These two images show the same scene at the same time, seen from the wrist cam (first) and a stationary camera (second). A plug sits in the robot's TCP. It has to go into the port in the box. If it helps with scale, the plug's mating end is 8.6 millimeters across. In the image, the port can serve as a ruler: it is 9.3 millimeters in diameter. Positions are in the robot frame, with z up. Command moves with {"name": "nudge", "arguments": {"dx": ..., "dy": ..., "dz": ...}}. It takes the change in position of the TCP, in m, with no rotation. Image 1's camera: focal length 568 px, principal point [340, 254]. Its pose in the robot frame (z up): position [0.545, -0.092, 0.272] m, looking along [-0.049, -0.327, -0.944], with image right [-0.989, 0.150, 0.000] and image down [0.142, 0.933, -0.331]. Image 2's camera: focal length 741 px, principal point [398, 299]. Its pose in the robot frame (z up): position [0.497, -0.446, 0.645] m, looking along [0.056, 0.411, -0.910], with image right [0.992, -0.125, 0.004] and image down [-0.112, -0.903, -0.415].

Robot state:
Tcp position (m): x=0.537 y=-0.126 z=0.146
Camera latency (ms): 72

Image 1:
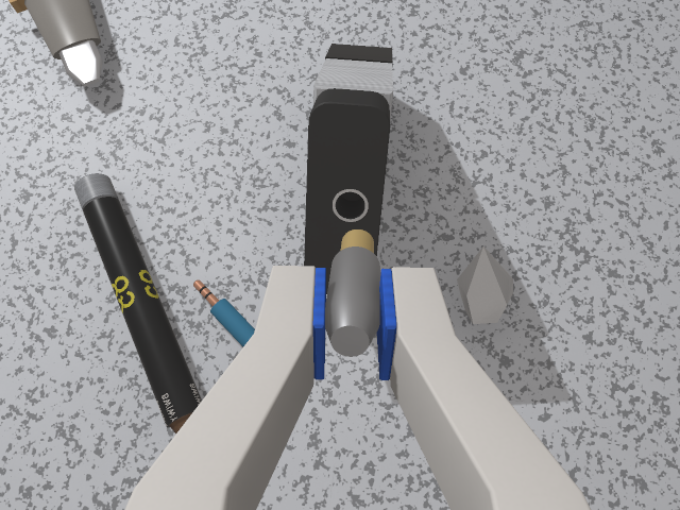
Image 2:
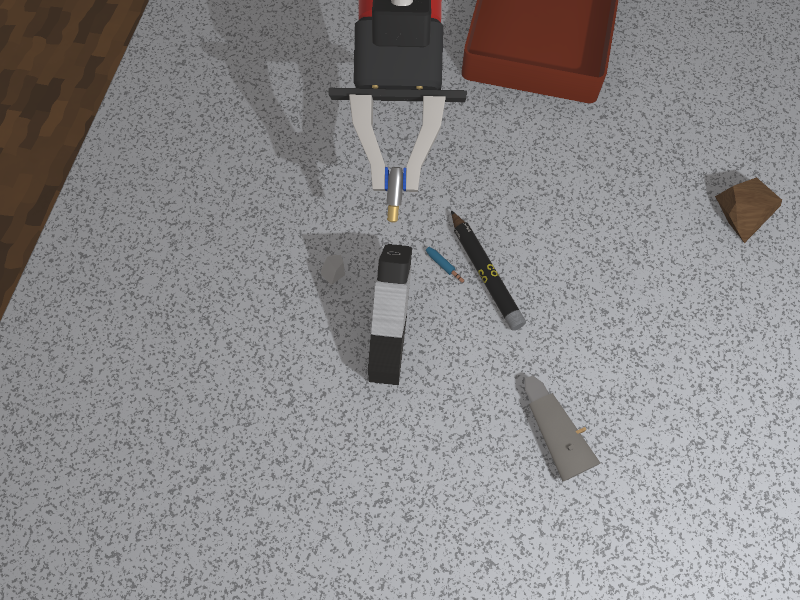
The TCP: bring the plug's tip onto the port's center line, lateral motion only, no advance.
{"name": "nudge", "arguments": {"dx": 0.003, "dy": 0.000, "dz": -0.001}}
